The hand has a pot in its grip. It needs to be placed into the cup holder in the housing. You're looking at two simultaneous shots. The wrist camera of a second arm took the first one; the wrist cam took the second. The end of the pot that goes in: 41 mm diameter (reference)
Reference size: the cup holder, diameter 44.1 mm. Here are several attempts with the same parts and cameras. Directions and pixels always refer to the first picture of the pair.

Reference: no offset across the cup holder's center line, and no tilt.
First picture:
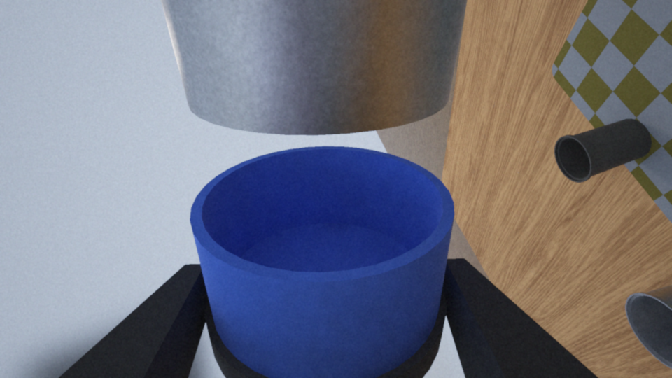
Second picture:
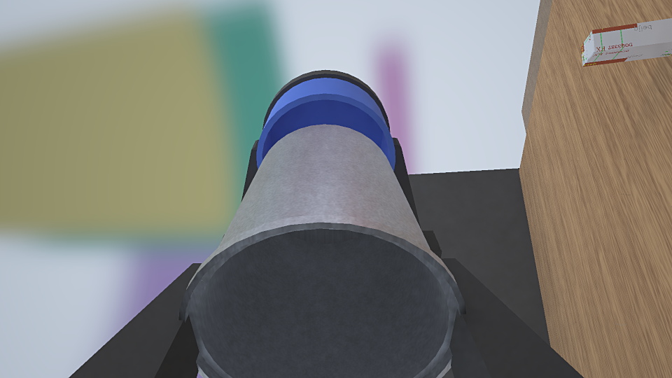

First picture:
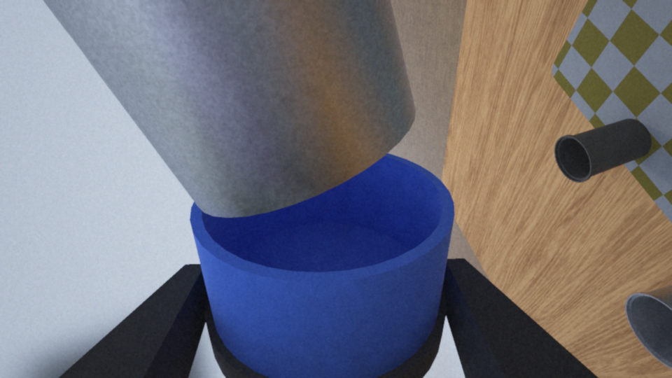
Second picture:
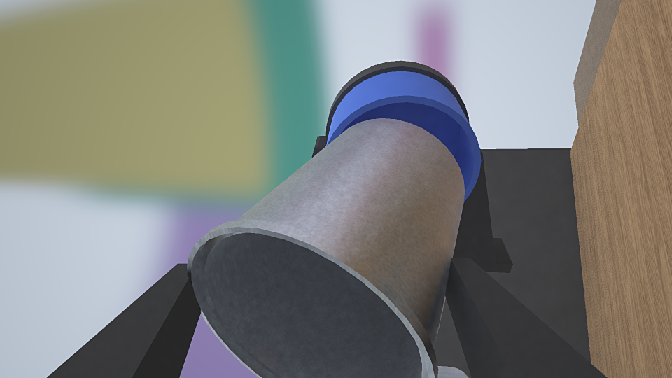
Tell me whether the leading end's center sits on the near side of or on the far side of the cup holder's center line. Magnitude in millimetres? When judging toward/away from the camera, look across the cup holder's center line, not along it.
far side, 1 mm

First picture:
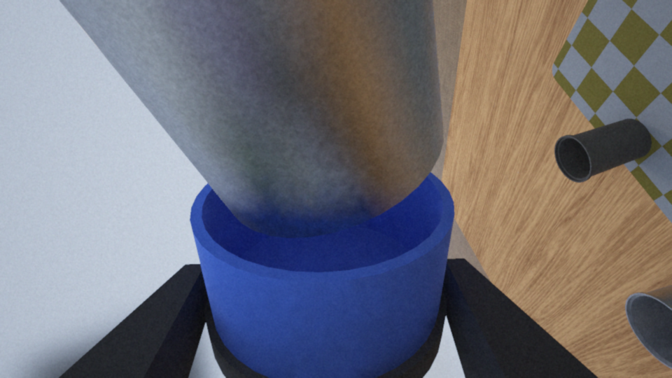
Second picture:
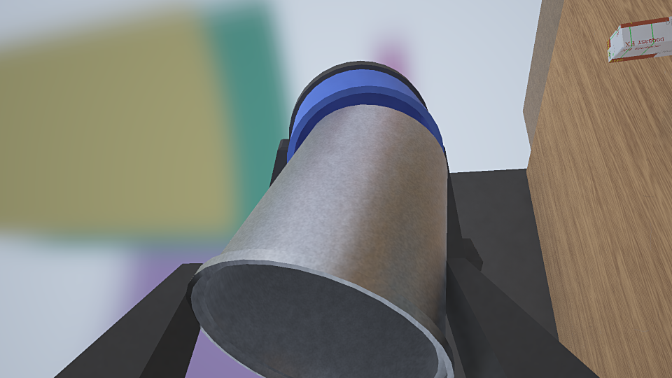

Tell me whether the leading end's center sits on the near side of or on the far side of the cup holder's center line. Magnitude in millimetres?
far side, 2 mm

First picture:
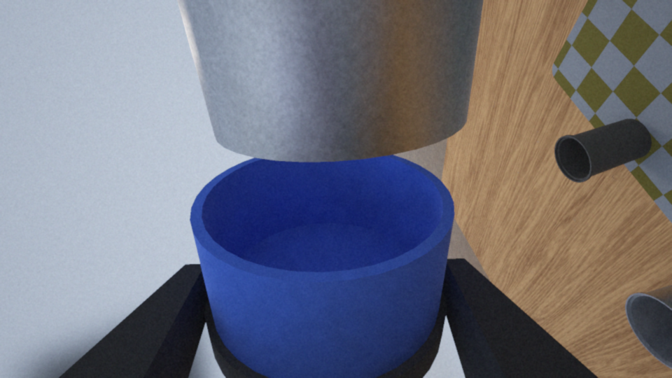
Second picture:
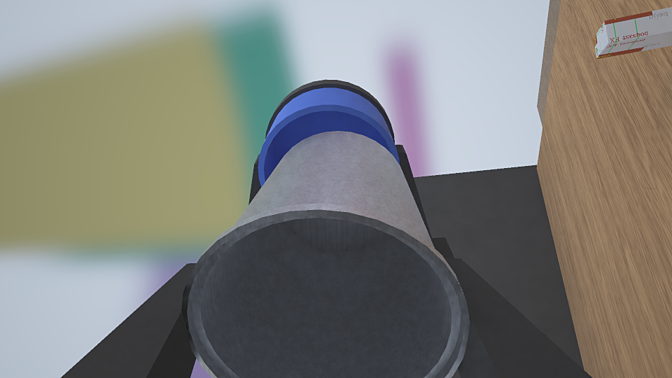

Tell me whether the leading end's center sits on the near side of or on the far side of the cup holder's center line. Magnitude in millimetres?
0 mm

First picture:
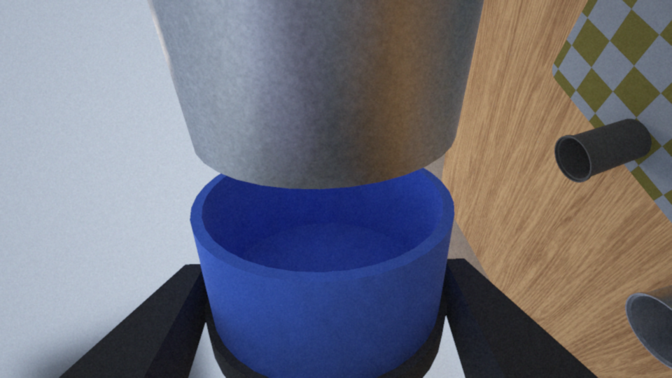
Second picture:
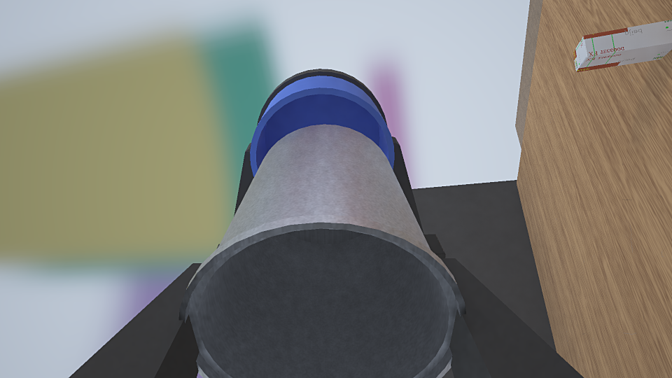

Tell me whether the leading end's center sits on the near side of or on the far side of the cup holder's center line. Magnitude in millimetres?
near side, 3 mm

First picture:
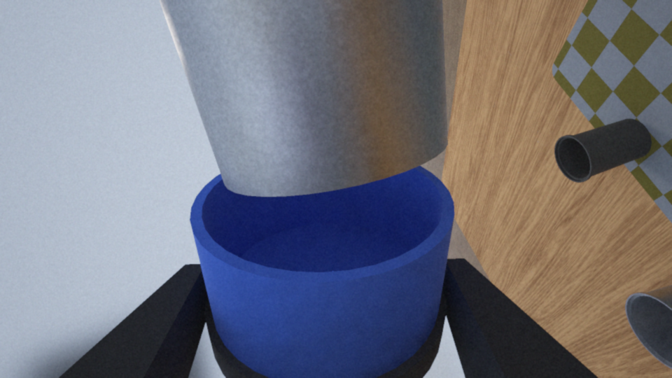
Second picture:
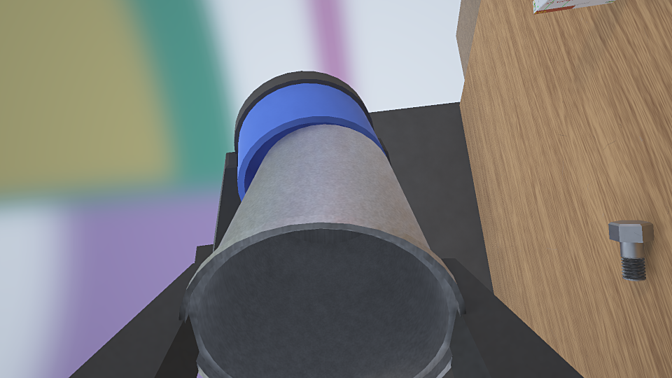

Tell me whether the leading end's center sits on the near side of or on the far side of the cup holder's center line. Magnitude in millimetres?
far side, 3 mm
